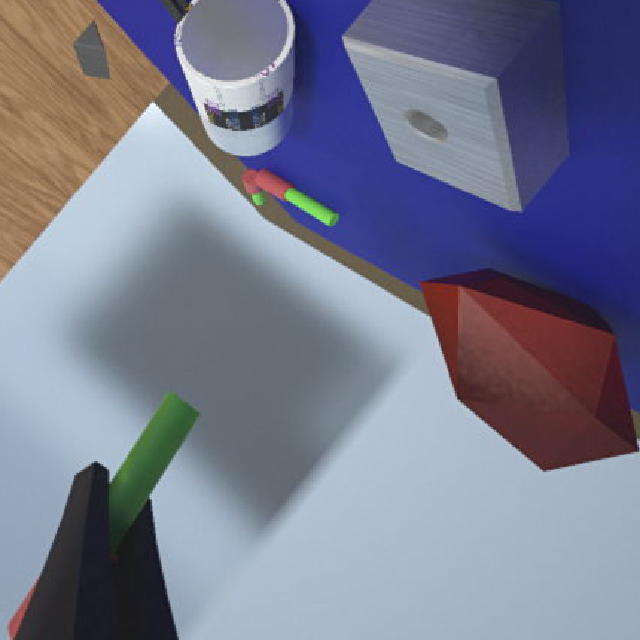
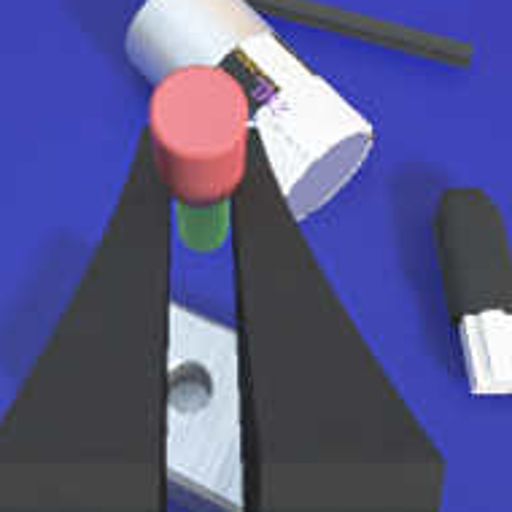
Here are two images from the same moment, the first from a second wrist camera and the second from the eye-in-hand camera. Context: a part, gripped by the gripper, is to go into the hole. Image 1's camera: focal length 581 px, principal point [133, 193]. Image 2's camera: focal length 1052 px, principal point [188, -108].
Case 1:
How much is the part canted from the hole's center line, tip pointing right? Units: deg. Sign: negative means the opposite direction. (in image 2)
1

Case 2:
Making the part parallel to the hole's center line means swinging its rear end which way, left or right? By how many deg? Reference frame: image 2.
right, 1°

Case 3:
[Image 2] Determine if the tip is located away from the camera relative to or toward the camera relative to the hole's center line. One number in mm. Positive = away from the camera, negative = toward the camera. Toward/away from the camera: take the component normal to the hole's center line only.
-1

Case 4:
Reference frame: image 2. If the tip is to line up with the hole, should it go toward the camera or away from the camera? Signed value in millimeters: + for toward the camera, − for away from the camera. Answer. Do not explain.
-1

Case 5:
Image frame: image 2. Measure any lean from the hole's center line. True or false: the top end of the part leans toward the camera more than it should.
True

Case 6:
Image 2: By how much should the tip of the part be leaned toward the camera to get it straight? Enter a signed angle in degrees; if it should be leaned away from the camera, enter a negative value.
11°

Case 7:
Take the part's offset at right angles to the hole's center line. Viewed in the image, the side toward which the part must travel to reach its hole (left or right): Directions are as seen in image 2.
Left

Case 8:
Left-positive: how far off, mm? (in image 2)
-3 mm
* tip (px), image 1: [185, 401]
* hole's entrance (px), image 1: [425, 126]
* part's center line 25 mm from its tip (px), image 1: [115, 511]
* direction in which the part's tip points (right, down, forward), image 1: [0.57, -0.79, 0.21]
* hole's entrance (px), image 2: [188, 385]
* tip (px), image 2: [203, 225]
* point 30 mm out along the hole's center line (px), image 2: [187, 333]
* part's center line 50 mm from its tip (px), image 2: [198, 117]
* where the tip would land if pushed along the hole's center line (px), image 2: [201, 388]
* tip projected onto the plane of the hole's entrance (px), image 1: [419, 117]

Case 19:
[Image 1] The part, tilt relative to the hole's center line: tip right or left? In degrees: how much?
left, 7°
